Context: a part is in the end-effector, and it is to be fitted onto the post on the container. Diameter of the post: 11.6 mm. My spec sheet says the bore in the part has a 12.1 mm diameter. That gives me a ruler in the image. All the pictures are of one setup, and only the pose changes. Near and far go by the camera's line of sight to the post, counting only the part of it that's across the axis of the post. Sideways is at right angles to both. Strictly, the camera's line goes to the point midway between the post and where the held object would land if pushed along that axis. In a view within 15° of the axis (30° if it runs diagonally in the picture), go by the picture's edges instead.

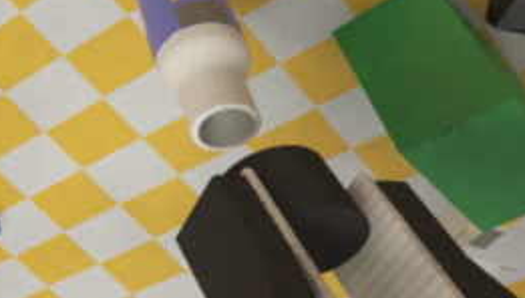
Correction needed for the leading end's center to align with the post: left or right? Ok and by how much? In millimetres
left, 3.0 mm
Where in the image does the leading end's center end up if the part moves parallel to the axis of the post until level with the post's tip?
(238, 107)

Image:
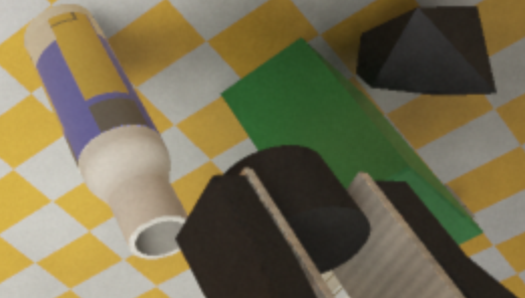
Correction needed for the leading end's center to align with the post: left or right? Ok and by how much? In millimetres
left, 19.0 mm
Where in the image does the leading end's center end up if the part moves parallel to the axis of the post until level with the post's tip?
(252, 160)
